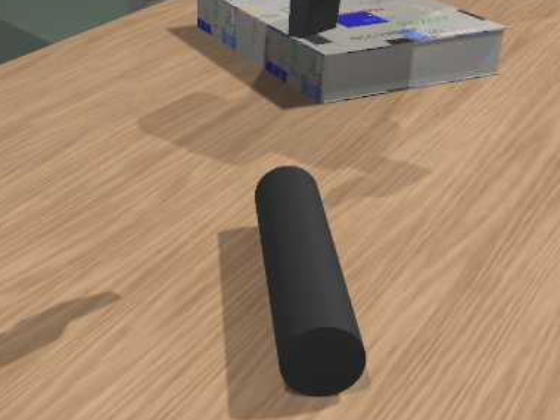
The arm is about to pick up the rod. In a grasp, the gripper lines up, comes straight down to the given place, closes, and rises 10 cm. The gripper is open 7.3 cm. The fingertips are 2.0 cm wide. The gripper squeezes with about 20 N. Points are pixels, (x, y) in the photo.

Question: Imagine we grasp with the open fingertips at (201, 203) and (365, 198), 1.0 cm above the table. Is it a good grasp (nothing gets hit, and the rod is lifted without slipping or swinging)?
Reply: Yes
